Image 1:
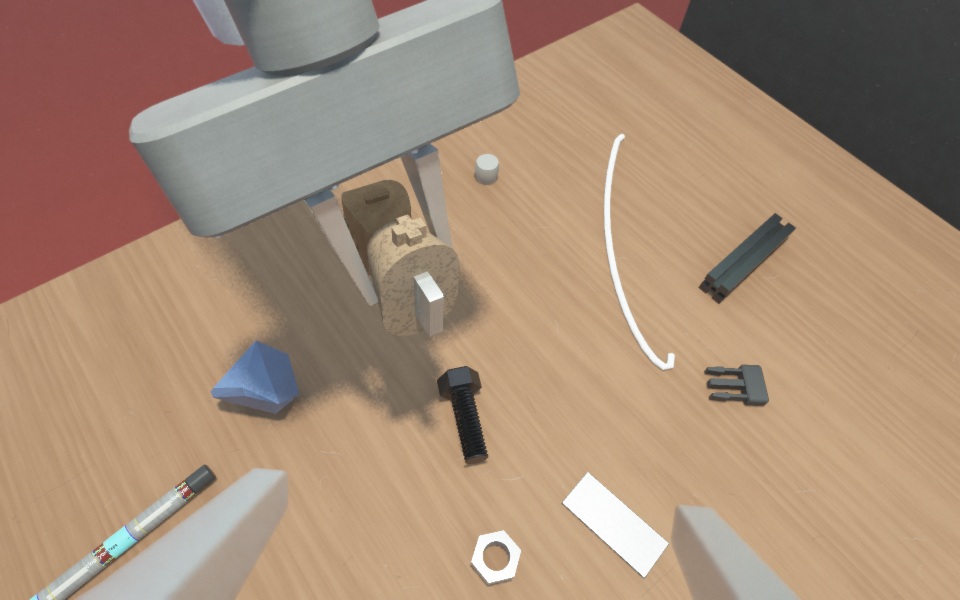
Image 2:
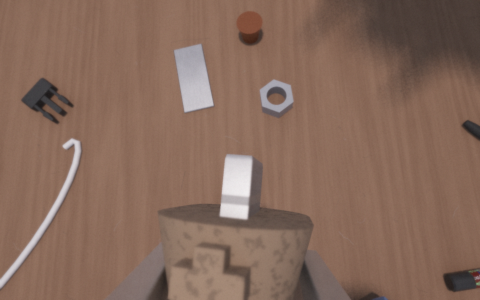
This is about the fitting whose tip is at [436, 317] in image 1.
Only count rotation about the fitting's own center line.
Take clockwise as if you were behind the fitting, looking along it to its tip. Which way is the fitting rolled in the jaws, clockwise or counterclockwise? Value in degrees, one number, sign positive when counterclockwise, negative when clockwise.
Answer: 9
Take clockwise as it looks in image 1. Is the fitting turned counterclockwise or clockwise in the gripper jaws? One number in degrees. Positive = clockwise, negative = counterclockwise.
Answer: 9
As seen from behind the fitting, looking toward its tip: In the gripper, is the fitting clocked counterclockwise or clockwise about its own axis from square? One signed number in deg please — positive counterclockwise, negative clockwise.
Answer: 9
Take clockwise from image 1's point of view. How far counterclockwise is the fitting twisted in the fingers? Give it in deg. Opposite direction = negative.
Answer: -9
